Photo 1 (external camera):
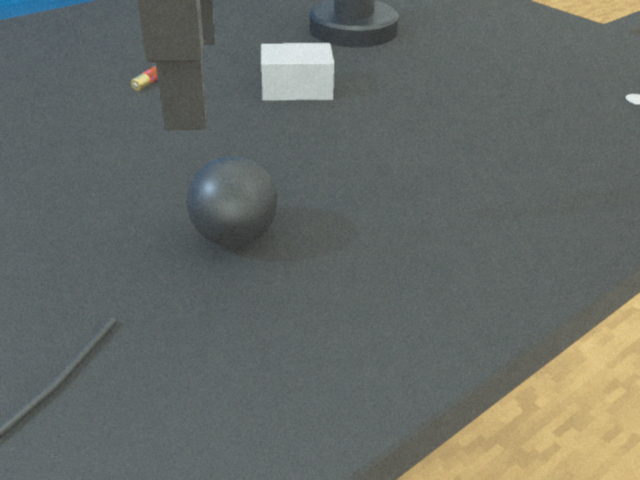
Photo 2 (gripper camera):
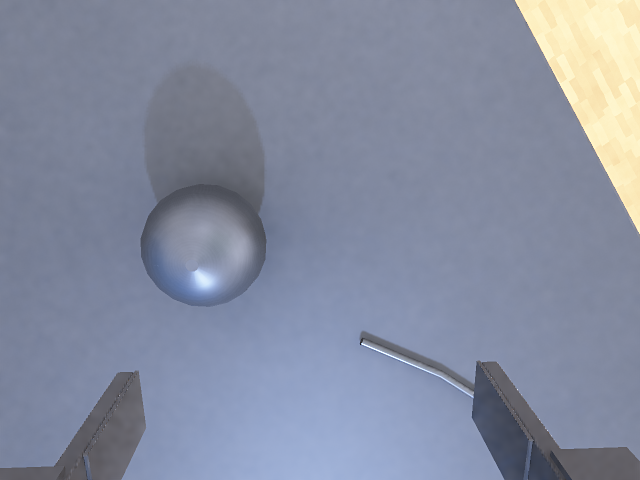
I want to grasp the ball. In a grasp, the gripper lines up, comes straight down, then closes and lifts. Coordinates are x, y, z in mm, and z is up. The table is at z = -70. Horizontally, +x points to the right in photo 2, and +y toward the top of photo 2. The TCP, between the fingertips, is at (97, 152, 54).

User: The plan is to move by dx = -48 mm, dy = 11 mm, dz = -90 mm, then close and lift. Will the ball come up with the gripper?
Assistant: Yes.
